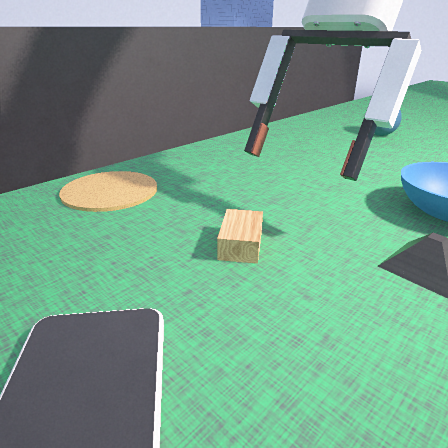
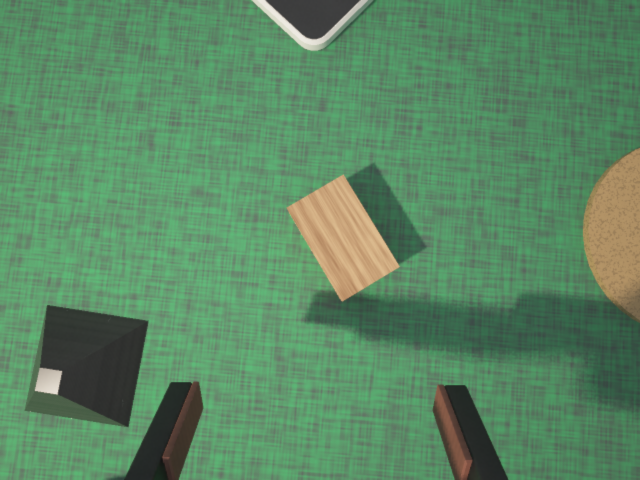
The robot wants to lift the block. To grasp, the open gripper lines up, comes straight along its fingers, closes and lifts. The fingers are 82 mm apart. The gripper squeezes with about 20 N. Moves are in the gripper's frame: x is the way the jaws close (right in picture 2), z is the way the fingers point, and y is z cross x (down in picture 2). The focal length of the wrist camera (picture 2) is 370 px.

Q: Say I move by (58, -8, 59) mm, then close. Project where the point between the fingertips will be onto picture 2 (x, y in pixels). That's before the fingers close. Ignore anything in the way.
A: (438, 288)

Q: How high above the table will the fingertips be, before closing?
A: 7 mm

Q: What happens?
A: A finger hits the block on the way in.

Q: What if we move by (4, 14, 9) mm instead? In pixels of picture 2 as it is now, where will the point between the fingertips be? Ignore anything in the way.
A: (328, 404)

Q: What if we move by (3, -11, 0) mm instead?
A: (328, 373)

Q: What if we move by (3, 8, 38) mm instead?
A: (325, 341)

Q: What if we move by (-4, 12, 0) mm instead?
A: (306, 418)

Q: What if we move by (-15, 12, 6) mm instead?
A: (278, 405)

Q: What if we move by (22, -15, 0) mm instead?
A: (382, 364)
